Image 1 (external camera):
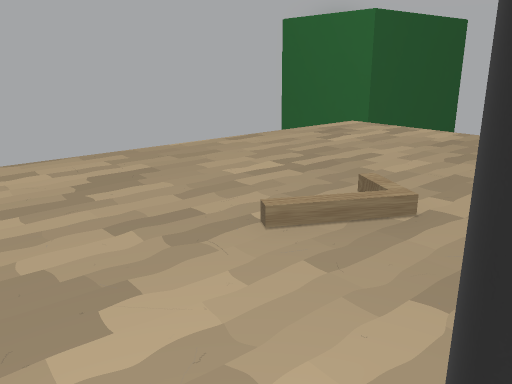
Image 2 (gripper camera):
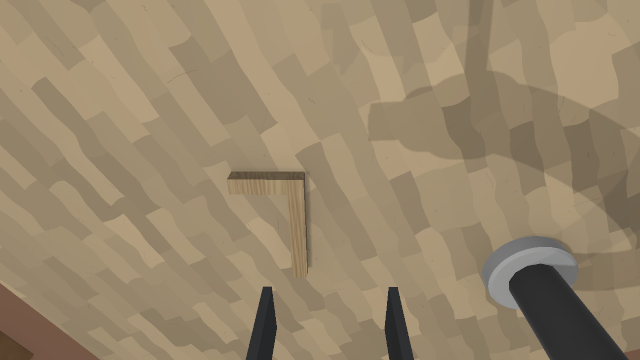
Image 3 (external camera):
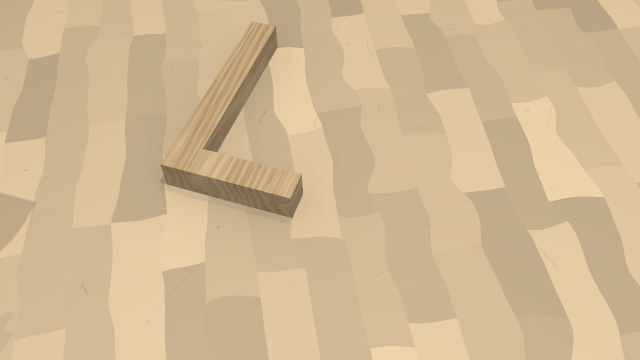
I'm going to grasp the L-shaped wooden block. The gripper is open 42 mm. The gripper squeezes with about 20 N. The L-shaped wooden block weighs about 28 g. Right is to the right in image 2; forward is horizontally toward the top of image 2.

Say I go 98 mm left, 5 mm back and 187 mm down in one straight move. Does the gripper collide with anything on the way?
No.
